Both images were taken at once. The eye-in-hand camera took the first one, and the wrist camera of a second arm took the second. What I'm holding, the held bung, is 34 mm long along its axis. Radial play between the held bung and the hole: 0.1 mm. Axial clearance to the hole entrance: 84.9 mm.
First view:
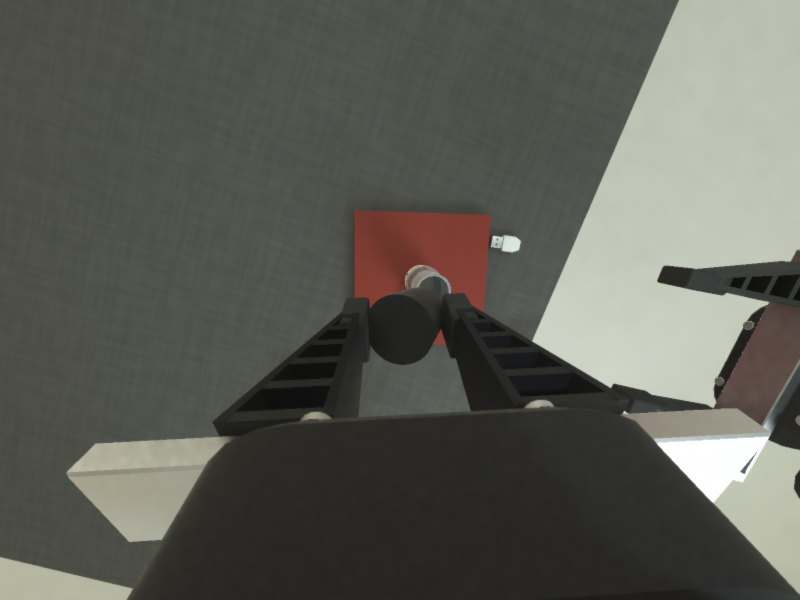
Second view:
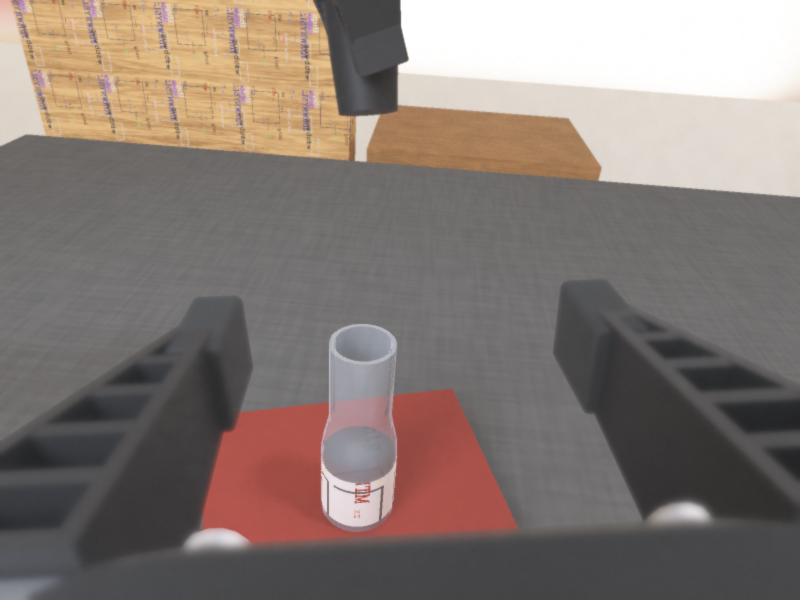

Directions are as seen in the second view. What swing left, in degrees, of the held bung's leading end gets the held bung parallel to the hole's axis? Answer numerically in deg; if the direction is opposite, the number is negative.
7

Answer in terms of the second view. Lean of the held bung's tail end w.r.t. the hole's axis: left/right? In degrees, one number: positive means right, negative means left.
-7

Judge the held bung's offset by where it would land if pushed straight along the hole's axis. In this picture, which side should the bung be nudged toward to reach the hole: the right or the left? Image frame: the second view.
It should be nudged toward the right.

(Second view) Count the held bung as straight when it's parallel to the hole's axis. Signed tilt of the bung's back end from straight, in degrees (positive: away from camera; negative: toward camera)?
+20°

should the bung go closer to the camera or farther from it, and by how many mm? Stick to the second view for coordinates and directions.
closer to the camera, 17.0 mm

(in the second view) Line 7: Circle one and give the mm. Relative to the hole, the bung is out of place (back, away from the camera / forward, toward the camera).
Back, away from the camera, 17.0 mm
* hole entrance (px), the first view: (433,291)
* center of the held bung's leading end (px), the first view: (424,308)
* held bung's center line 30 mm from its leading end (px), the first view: (402,327)
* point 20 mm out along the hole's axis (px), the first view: (437,295)
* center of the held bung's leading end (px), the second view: (368,112)
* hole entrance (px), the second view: (363,343)
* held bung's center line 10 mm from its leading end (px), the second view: (366,81)
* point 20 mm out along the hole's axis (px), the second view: (364,300)
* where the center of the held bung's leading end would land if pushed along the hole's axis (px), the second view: (361,318)
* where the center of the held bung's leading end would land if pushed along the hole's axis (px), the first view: (410,287)

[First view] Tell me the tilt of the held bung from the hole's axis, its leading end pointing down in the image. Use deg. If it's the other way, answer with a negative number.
-2

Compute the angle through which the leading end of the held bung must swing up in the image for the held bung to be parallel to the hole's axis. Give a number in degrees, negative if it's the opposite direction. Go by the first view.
-2
